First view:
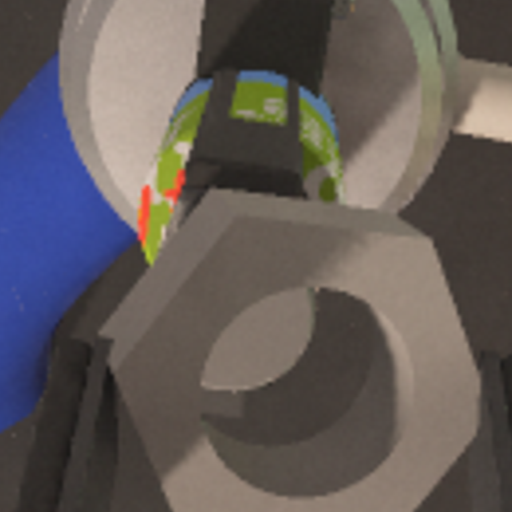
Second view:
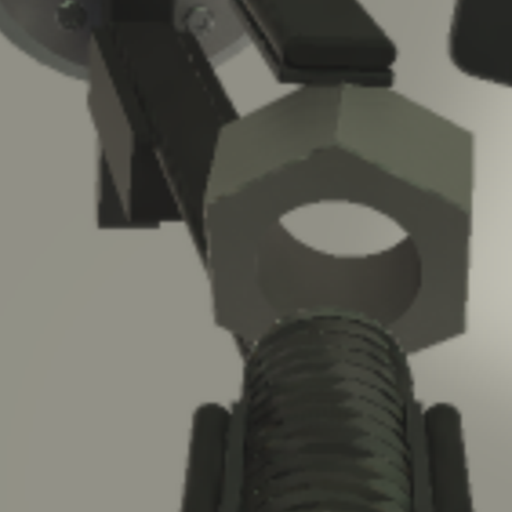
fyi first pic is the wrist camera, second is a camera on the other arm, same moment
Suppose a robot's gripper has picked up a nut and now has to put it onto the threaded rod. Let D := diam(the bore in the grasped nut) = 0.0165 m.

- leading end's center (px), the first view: (275, 351)
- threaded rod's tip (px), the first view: (230, 312)
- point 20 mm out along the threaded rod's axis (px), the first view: (221, 380)
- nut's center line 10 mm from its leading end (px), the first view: (299, 382)
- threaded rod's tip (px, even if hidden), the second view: (326, 378)
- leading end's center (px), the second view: (337, 271)
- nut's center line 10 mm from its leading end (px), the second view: (345, 212)
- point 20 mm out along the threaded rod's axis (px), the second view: (326, 278)
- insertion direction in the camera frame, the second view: [0.00, 0.57, -0.82]
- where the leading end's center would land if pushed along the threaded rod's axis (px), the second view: (338, 339)
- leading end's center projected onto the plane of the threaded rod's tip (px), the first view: (277, 307)
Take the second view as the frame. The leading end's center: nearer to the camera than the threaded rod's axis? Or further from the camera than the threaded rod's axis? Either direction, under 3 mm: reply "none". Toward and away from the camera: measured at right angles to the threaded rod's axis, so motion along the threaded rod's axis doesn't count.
nearer
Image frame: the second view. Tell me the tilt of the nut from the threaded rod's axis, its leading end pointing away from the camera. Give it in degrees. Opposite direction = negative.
10
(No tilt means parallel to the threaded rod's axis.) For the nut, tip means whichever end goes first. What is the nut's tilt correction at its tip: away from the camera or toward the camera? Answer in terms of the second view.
The tip needs 10° toward the camera.
